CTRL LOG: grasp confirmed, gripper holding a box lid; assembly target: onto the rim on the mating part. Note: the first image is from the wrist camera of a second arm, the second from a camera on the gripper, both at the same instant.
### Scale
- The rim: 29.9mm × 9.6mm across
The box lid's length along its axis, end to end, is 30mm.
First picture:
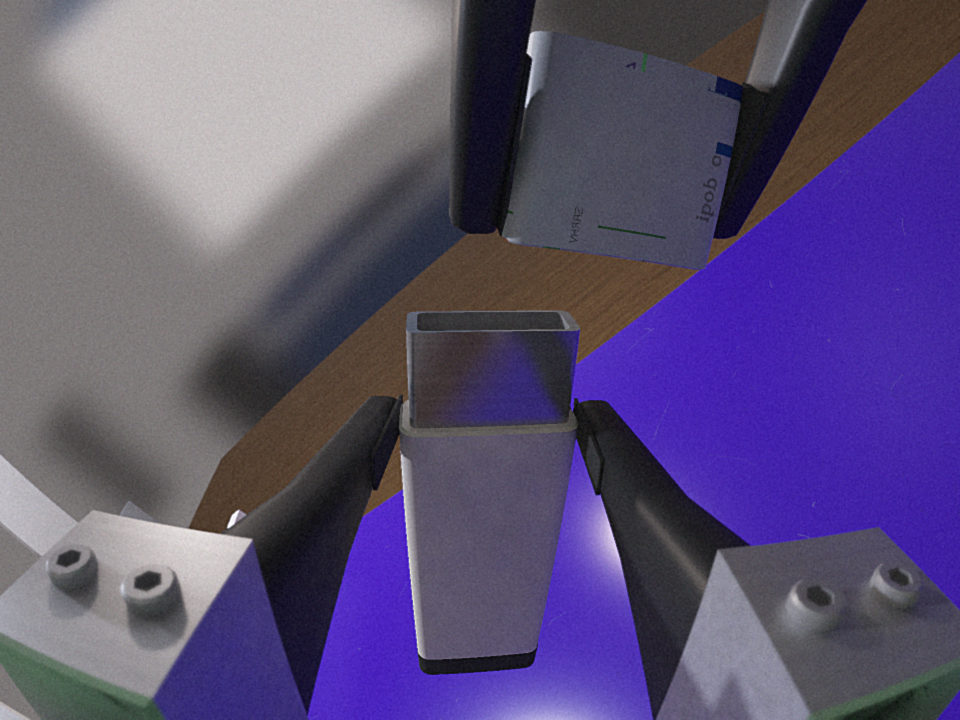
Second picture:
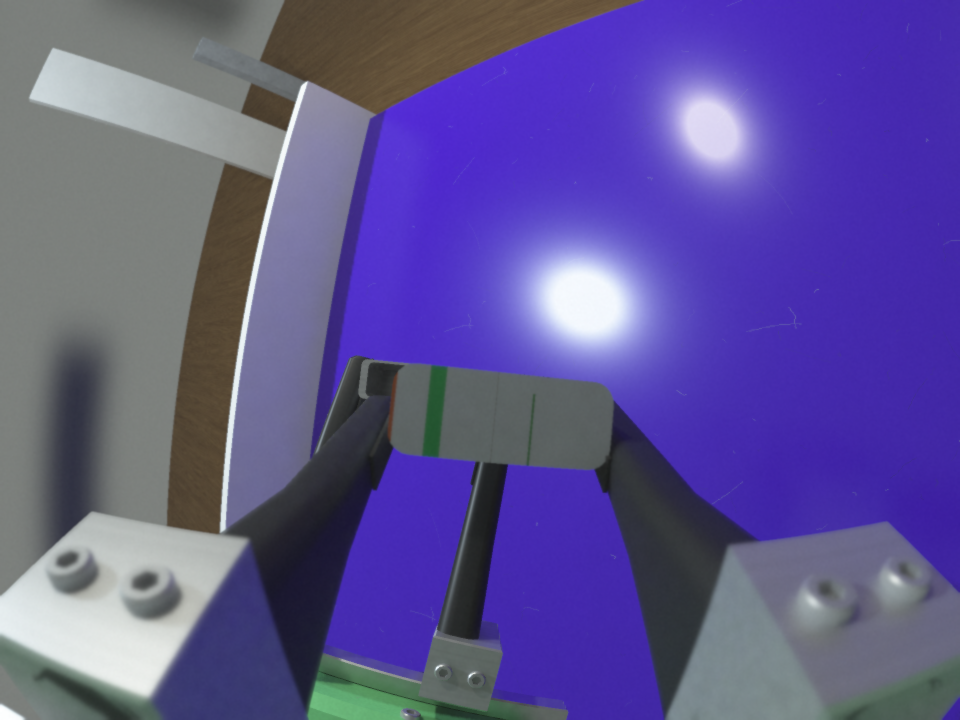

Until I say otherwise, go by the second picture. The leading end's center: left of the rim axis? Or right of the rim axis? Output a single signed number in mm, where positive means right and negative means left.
15.5
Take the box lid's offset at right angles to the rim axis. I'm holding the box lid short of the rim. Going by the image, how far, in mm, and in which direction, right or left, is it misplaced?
15.5 mm, right
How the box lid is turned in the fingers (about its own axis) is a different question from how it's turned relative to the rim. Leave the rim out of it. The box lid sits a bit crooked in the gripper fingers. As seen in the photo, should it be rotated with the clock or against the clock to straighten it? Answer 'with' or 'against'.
against
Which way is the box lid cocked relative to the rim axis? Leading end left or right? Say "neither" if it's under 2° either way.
Left
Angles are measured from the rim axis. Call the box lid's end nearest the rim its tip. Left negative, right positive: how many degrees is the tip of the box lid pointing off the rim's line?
-6°
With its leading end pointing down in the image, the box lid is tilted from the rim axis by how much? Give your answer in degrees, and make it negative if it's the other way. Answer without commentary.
-1
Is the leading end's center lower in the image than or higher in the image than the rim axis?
Lower
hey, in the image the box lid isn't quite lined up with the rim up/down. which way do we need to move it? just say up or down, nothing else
up
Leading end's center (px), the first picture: (603, 246)
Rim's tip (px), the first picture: (492, 320)
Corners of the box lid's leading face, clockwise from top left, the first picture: (493, 224), (675, 250), (712, 273), (505, 243)
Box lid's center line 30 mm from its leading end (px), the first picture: (635, 61)
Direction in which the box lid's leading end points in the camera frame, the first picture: [-0.13, 0.89, 0.43]
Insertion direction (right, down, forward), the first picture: [-0.03, 0.90, 0.44]
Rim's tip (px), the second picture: (420, 384)
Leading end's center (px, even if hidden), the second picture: (484, 418)
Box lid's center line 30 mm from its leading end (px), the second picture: (503, 418)
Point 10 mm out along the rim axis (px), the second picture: (414, 380)
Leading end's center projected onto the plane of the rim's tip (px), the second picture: (485, 418)
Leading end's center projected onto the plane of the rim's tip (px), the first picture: (592, 334)
